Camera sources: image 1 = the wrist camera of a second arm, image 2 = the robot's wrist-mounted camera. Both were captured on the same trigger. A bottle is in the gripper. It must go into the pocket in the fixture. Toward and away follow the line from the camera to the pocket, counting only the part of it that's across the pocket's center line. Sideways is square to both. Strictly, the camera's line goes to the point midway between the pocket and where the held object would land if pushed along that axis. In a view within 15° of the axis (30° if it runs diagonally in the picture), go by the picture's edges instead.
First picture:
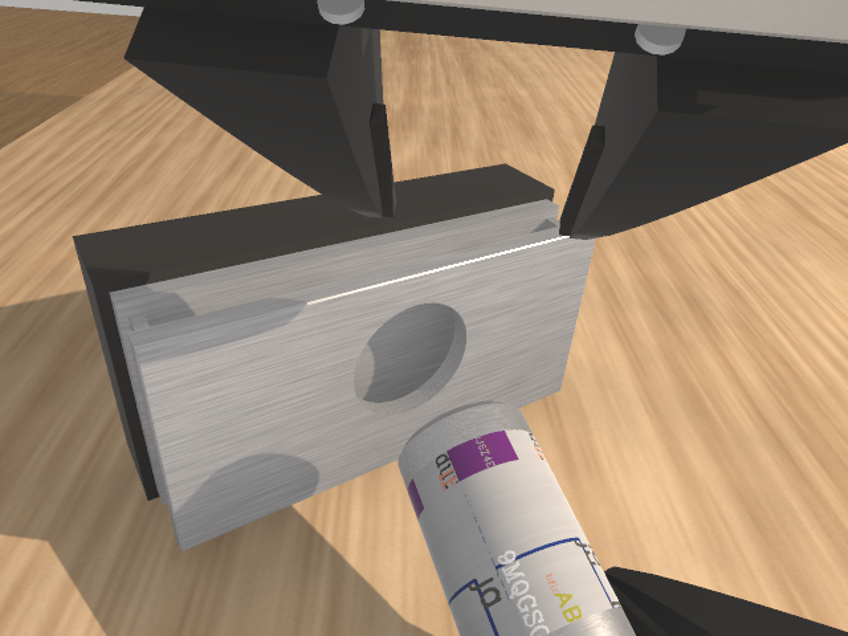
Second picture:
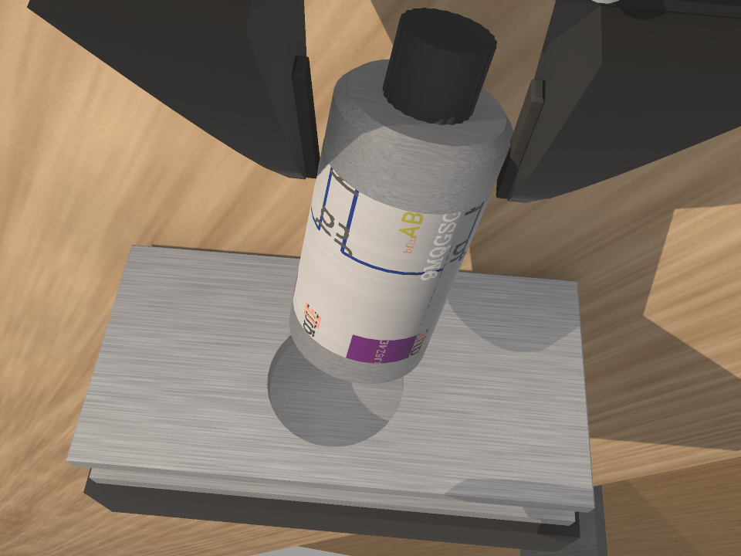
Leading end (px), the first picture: (458, 434)
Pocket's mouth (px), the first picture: (412, 361)
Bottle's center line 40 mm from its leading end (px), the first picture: (532, 605)
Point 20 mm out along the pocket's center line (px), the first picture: (455, 404)
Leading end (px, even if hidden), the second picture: (357, 333)
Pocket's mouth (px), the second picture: (335, 379)
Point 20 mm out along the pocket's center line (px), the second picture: (333, 348)
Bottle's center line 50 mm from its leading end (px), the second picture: (413, 146)
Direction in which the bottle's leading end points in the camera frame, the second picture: [-0.21, 0.71, 0.67]
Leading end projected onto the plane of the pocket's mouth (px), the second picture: (356, 381)
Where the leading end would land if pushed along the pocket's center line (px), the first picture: (395, 366)

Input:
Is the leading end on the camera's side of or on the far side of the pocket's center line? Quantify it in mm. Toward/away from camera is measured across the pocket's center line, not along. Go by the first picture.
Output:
Camera's side, 3.3 mm

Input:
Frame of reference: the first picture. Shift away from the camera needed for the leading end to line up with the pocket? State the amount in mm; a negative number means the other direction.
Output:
3.3

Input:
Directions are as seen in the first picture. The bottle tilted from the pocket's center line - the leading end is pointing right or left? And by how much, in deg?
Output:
Right, 18.2°

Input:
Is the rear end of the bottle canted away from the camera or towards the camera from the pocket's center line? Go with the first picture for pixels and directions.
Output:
Away

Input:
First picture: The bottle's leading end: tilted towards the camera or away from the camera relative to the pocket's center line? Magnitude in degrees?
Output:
Towards, 8.7°

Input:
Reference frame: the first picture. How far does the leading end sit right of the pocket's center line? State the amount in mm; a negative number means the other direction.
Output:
-4.5

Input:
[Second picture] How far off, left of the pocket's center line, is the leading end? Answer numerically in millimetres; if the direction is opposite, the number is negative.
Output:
-5.5
